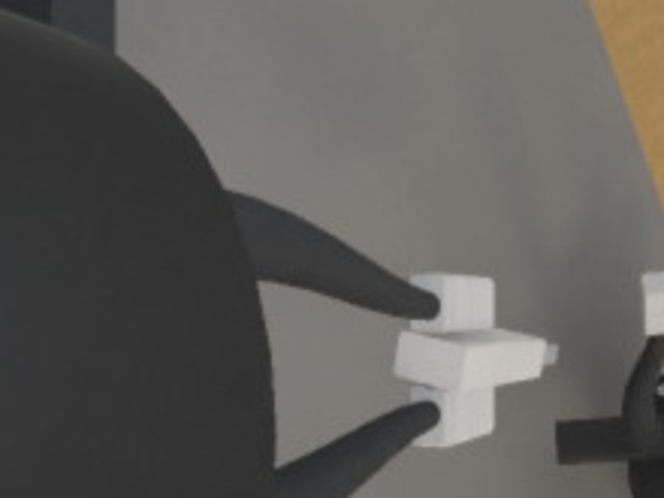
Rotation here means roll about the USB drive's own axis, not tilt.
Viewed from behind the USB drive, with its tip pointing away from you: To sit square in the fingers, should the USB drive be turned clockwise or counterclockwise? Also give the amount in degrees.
11 degrees counterclockwise

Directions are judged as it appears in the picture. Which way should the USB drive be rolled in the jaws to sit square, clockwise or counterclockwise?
counterclockwise
